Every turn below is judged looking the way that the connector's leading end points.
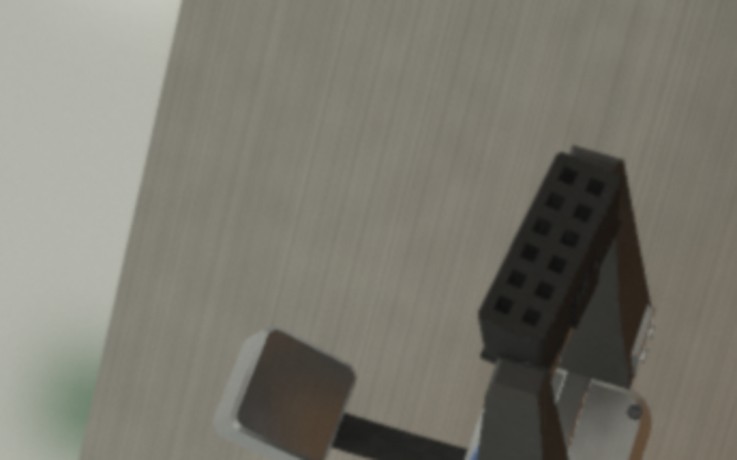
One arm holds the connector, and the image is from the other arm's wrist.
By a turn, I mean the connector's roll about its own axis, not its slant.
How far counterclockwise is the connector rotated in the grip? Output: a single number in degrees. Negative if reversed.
7

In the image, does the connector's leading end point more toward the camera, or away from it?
toward
